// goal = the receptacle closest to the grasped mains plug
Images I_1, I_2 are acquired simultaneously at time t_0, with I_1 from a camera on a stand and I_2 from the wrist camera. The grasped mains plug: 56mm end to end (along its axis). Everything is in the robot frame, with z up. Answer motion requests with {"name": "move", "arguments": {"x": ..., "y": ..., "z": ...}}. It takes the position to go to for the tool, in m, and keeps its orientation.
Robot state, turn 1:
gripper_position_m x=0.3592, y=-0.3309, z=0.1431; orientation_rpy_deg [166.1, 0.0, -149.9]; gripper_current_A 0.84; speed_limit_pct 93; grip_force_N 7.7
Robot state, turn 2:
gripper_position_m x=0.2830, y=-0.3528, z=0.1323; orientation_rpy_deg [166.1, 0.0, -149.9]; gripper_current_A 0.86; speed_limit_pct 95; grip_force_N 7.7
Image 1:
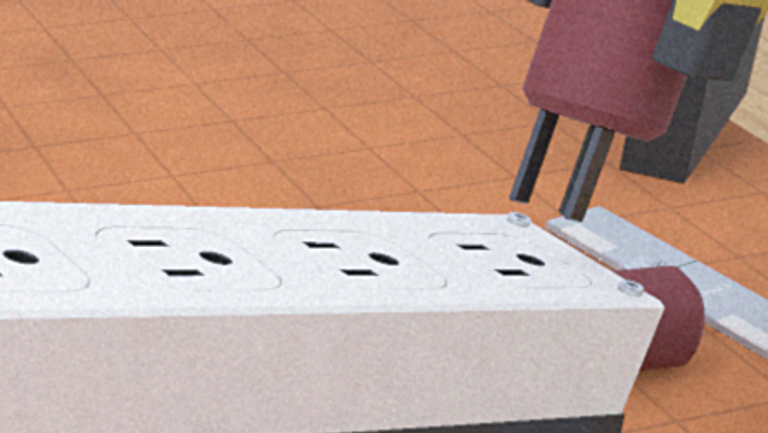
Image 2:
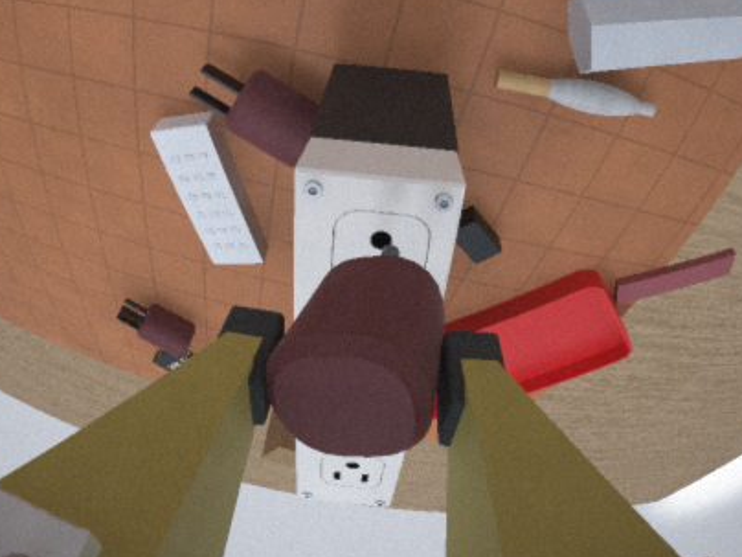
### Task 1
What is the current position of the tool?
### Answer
x=0.2830, y=-0.3528, z=0.1323
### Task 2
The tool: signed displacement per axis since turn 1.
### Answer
x=-0.0762, y=-0.0219, z=-0.0108
